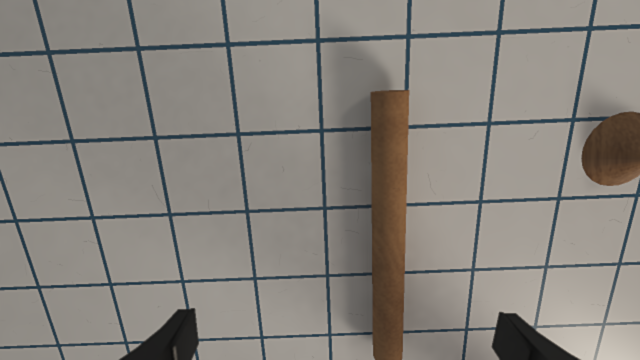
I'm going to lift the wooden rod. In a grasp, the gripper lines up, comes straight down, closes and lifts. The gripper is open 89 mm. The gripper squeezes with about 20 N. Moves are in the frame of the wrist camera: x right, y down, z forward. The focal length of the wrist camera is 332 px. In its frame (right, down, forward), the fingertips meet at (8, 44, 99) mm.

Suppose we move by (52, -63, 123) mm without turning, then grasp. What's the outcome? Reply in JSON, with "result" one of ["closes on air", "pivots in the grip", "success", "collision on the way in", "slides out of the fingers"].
{"result": "success"}

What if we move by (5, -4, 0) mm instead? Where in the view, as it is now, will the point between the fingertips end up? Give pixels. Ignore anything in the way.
(364, 313)

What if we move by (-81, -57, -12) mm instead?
(40, 129)
